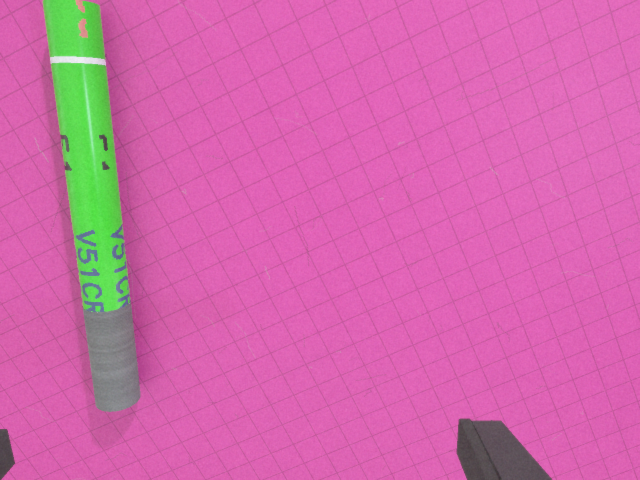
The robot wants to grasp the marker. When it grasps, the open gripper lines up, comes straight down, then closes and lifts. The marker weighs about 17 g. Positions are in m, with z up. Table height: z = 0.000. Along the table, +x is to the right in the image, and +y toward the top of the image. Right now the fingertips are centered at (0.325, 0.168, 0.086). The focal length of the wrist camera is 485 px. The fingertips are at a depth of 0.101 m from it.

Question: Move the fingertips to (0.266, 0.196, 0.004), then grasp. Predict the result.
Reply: It's held firmly, and lifts cleanly.
